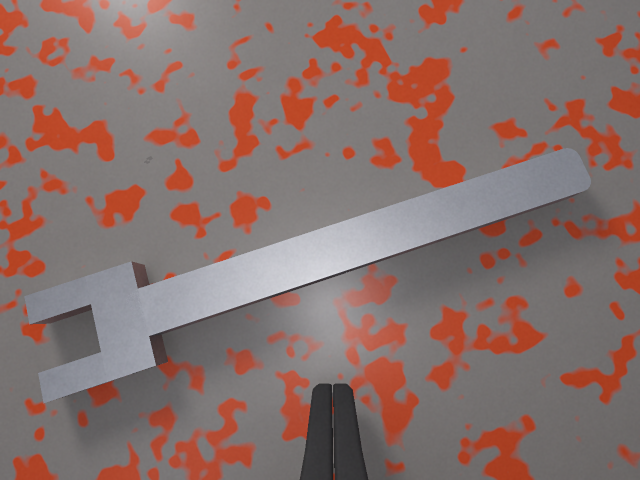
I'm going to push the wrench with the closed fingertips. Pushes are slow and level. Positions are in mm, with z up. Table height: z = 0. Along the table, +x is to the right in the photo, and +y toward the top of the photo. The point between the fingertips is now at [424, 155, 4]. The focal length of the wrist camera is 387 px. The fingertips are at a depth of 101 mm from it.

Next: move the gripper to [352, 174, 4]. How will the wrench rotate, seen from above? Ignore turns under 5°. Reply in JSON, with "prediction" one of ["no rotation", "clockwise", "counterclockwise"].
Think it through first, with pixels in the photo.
The push goes from [332, 389] to [71, 316].
In the photo, it goes mostly left.
The center of mass is at [291, 265].
The push's line passes below the center of mass.
Pushing left, below the center of mass, turns it clockwise.
Answer: {"prediction": "clockwise"}
